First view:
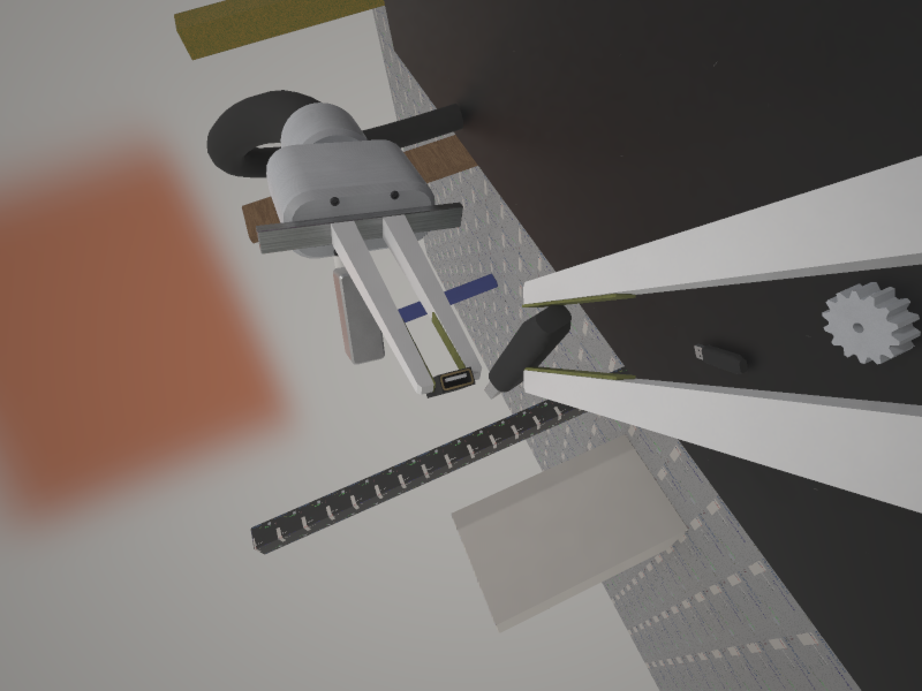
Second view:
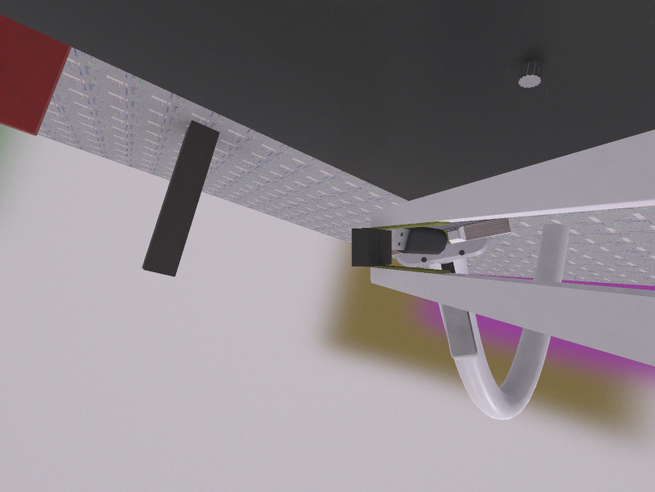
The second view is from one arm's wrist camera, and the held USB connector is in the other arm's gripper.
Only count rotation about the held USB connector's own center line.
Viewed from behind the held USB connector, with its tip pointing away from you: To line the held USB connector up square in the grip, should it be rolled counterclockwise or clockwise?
Clockwise

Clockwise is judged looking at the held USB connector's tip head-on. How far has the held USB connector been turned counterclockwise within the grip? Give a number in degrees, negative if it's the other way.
-31

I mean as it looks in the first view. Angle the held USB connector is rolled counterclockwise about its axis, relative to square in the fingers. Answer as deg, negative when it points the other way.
31

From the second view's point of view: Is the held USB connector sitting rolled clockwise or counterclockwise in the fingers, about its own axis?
Clockwise
